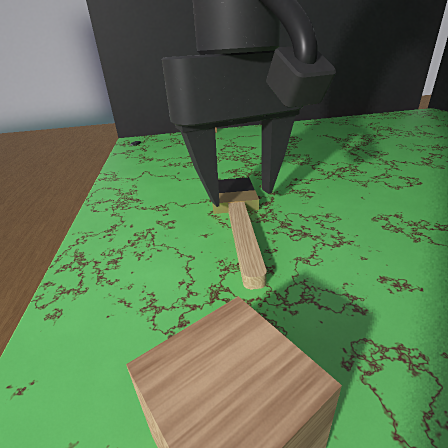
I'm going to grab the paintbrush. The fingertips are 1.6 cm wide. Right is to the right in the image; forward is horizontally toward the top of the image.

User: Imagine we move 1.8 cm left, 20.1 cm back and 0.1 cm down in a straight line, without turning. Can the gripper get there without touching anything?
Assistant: No.
